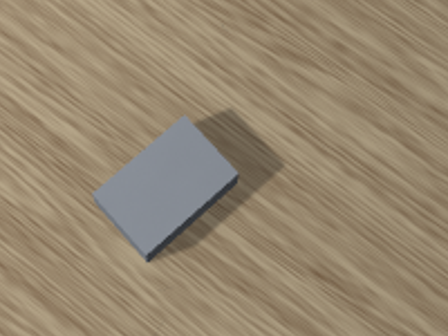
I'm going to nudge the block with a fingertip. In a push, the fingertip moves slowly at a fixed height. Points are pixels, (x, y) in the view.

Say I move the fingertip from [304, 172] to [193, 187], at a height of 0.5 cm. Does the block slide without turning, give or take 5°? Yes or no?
Yes
